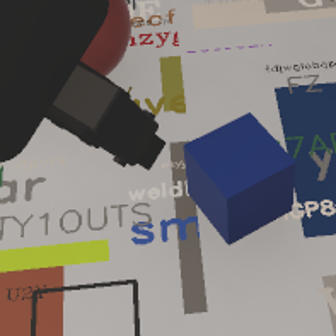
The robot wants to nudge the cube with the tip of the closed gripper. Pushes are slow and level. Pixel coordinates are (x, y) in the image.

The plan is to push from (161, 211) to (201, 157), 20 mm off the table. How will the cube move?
It slides, and turns clockwise by about 30° (seen from above).
